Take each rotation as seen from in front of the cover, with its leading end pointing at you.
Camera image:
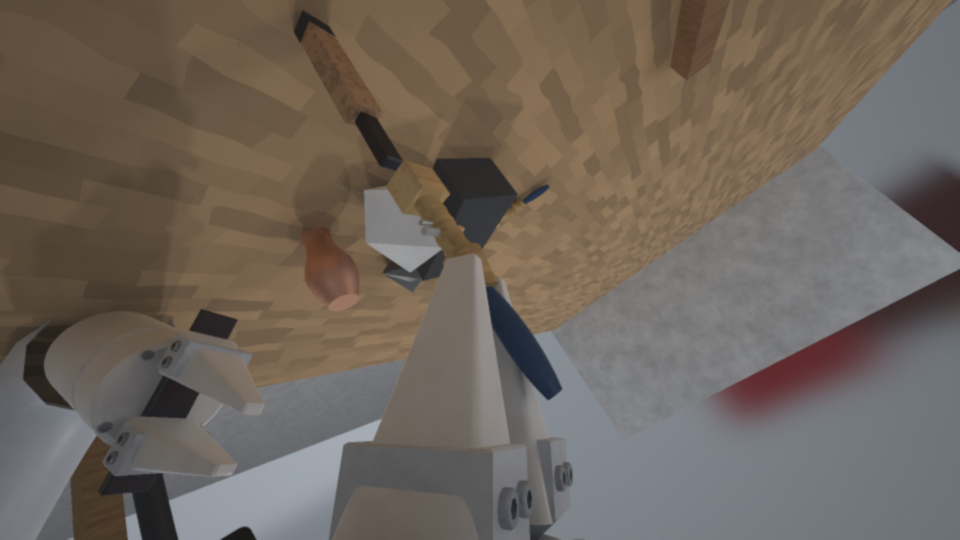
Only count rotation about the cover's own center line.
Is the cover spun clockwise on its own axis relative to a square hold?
Yes
